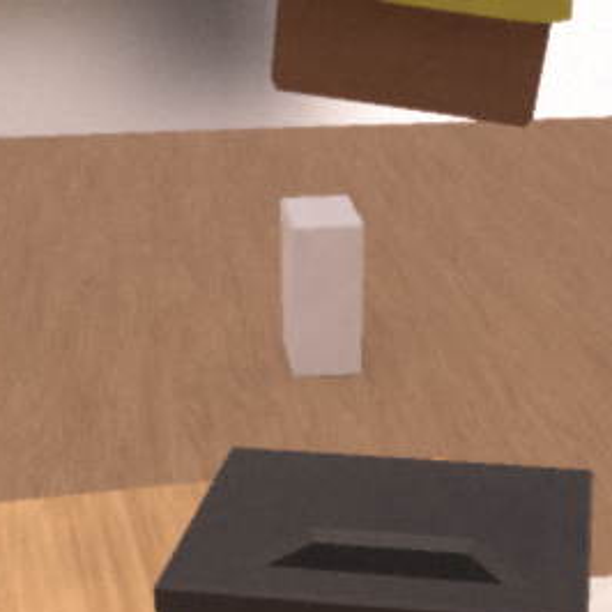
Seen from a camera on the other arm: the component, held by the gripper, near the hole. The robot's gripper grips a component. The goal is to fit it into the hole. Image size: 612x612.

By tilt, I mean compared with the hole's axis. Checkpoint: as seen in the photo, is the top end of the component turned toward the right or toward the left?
right
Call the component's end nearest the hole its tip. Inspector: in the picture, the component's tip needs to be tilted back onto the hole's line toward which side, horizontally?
Right
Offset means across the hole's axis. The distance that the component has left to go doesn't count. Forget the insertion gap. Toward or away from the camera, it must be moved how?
Toward the camera
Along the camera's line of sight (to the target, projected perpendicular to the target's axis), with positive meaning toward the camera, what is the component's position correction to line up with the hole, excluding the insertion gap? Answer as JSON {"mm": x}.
{"mm": 11.2}
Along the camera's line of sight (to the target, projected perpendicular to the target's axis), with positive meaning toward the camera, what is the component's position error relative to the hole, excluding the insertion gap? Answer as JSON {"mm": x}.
{"mm": -11.2}
